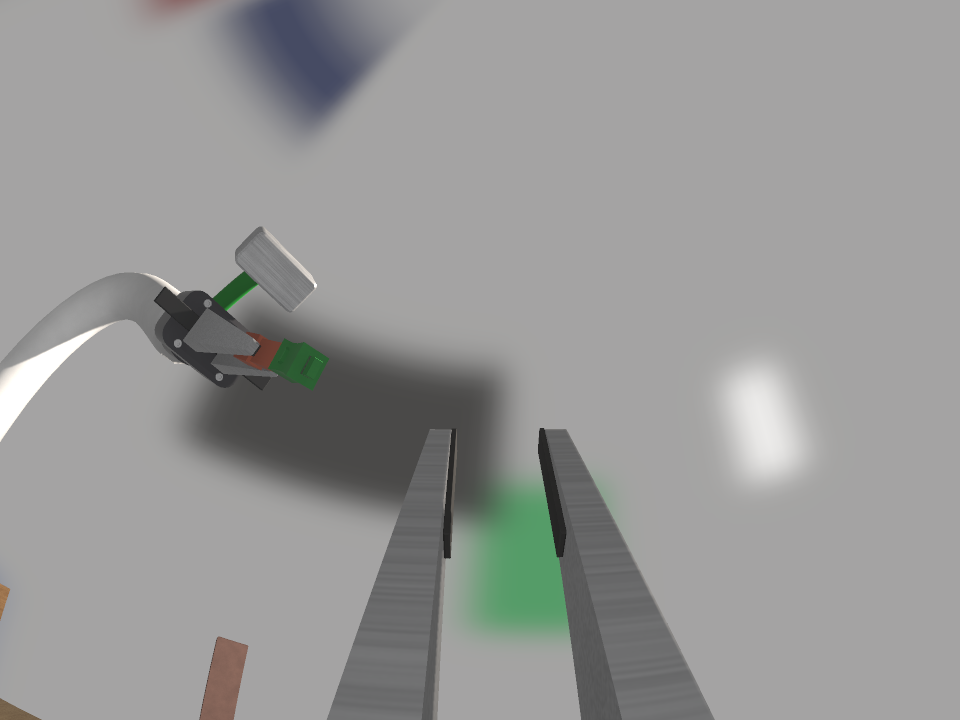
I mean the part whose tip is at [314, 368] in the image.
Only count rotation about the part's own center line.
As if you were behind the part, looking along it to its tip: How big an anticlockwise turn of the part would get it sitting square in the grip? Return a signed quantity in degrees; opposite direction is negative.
+8
